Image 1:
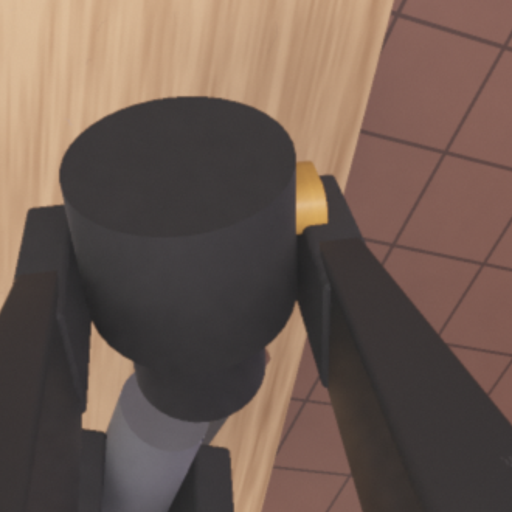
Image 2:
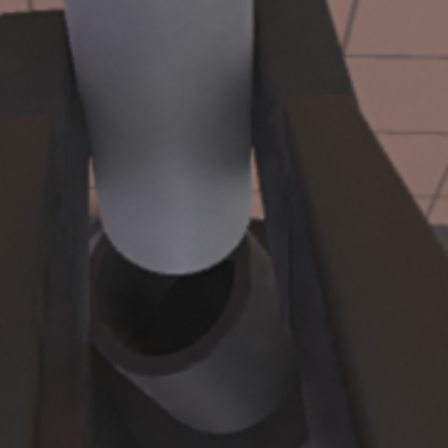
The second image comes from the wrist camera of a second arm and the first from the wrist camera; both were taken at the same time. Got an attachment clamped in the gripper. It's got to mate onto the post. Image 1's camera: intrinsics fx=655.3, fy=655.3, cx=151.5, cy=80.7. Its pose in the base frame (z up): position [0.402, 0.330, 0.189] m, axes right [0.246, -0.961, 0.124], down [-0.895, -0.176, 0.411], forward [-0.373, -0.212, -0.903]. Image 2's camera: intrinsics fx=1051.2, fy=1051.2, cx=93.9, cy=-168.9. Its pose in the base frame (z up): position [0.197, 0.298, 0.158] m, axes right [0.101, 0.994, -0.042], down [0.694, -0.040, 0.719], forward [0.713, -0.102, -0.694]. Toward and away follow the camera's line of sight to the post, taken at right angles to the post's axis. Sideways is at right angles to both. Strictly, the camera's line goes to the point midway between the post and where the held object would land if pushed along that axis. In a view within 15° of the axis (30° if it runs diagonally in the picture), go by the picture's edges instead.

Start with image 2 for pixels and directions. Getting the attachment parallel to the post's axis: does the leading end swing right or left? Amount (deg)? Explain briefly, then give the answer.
Leading end at (163, 276)
30 mm back along its center line: (256, 371)
If it were straight, that would be at (174, 384)
The difference has a component of 82.2 px right
At about 7.48 px/mm, that's 82.2 / 7.48 = 11.0 mm
Its tail end leans asin(11.0 / 30) = 22° that way, so its leading end points left
Answer: 22° right

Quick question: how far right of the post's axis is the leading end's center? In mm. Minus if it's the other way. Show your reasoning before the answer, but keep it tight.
Leading end at (163, 276), post at (174, 200)
Gap along the axis ≈ 14.1 mm
Pushed straight on, it lands at (157, 212)
Its miss has a component of 18.6 px left
Scale that way ≈ 9.25 px/mm
Offset = 18.6 / 9.25 = 2.0 mm
Answer: -2.0

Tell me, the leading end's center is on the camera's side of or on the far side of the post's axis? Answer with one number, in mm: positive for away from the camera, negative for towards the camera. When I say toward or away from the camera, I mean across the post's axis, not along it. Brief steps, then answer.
Image 2: leading end at (163, 276), post at (174, 200)
Image 1: leading end at (199, 362), post at (165, 406)
Let g be the gap along the axis, d the offset away from image 2's camera, and s the offset to the right in image 2
s ≈ -2.0 mm
In image 2 it looks 8.2 mm out along the axis: 0.5 g - 0.86 d - 0.01 s = 8.2
In image 1 it looks 8.5 mm out along the axis: 0.62 g + 0.72 d - 0.3 s = 8.5
Solving: g = 14.2 mm, d = -1.3 mm
Answer: -1.3

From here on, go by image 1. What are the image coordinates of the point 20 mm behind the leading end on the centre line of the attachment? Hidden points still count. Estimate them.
(189, 274)

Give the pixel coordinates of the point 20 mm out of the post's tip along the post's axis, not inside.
(197, 329)

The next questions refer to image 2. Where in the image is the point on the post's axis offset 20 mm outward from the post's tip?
(181, 288)

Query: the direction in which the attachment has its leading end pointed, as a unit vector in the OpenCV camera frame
[-0.45, -0.67, -0.59]

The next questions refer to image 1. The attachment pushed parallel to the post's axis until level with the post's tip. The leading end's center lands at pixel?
(176, 414)

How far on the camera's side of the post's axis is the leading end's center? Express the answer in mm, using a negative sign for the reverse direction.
0.4
